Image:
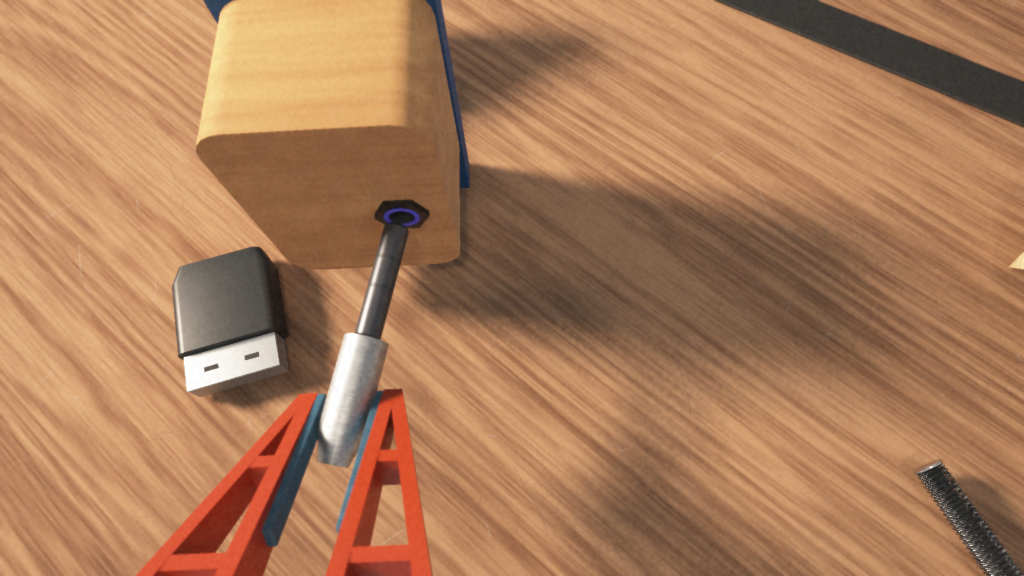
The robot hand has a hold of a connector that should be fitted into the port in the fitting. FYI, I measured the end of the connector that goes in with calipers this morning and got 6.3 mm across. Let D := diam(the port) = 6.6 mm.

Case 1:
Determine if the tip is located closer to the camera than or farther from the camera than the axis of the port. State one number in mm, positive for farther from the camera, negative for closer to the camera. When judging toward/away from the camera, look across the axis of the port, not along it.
1.3
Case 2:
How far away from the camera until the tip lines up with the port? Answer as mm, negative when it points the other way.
-1.3
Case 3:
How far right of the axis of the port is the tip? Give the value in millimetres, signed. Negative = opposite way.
-1.0
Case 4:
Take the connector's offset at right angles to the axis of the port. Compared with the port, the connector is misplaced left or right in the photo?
Left
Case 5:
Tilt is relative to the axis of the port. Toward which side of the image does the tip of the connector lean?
Right
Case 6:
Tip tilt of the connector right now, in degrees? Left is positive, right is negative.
-12°
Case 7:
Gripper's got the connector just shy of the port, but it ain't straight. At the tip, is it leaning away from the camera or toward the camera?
Toward
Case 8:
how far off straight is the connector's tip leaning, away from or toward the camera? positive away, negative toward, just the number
-8°
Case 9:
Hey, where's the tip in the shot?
(397, 225)
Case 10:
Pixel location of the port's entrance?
(401, 217)
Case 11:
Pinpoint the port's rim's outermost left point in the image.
(388, 216)
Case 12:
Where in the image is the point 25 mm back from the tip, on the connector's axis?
(372, 319)
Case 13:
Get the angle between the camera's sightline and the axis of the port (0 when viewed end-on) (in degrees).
61
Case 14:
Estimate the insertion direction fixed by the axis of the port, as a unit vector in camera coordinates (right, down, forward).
[-0.04, -0.92, 0.38]
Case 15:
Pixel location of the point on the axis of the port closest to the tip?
(401, 223)
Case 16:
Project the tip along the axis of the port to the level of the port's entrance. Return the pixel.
(397, 219)
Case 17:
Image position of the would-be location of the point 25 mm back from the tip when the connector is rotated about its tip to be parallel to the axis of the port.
(394, 318)
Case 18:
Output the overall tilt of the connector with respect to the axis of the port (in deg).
14
